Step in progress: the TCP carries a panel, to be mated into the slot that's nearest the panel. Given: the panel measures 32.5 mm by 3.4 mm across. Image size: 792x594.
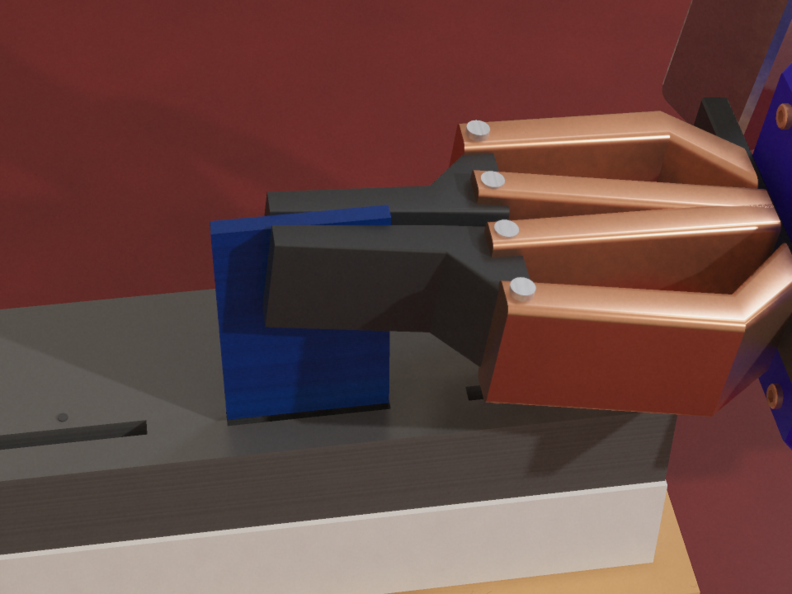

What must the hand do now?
It's lined up and straight, so push it straight in.
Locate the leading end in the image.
[307, 405]
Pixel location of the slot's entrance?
[308, 410]
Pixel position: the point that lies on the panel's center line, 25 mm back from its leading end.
[304, 318]
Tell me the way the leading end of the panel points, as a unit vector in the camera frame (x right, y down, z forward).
[-0.01, 0.70, 0.71]
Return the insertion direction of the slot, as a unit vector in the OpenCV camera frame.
[-0.01, 0.70, 0.71]
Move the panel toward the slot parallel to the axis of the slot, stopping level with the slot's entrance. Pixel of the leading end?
[307, 410]
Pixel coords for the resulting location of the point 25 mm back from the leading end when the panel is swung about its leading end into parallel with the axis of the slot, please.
[304, 318]
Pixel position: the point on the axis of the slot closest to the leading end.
[308, 405]
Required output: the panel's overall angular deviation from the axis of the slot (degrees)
0
